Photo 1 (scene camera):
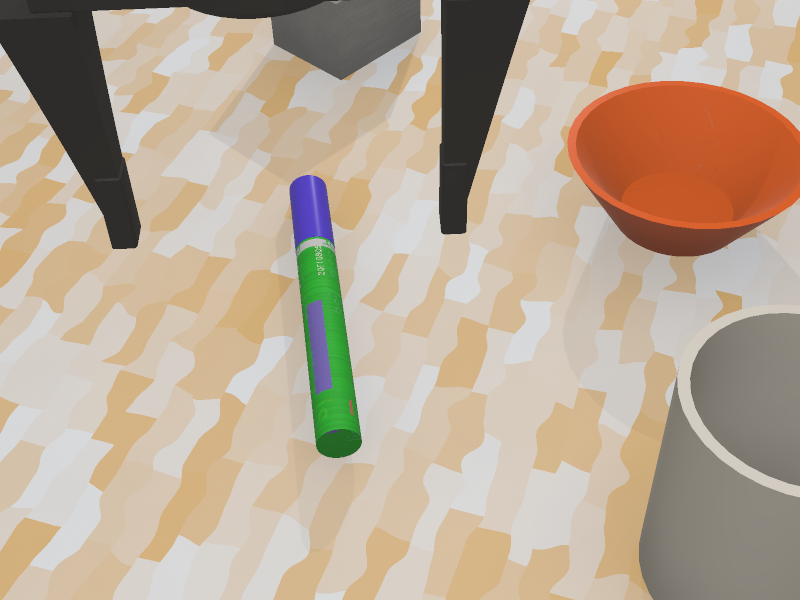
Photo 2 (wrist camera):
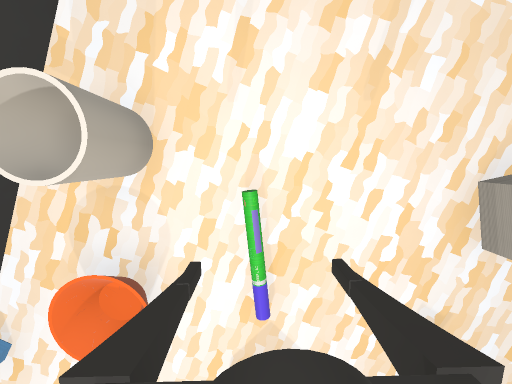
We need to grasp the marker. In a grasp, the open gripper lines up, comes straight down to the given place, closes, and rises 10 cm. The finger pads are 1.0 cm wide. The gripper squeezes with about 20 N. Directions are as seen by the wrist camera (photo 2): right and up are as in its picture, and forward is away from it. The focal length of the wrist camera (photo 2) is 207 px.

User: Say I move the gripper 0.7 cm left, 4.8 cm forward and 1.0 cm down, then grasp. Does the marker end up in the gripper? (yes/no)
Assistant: no

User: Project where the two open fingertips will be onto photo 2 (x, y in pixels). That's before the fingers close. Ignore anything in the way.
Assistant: [207, 261] and [308, 259]

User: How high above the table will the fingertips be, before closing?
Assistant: 1.3 cm
